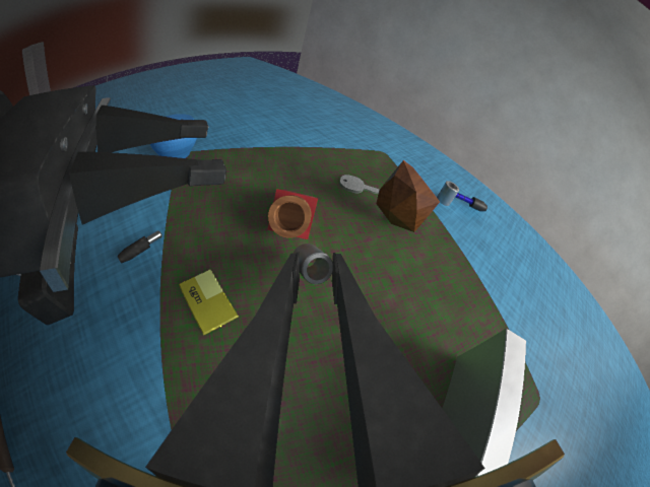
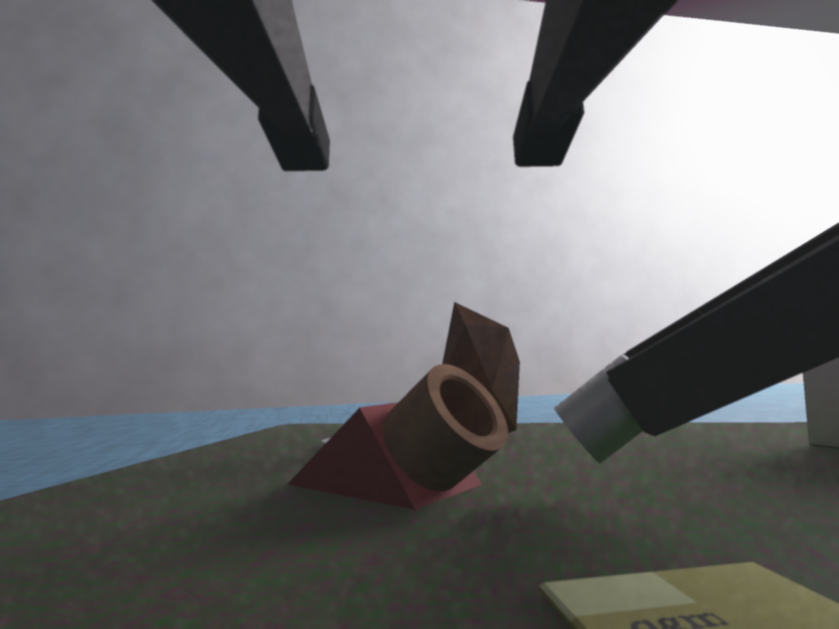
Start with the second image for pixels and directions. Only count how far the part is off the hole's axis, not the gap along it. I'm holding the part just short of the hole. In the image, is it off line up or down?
down
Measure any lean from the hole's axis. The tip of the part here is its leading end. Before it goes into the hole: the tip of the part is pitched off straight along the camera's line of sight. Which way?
Toward the lens
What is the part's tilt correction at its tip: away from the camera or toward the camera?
The tip needs 18.8° away from the camera.
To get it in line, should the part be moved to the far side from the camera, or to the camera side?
To the camera side, 11 mm.
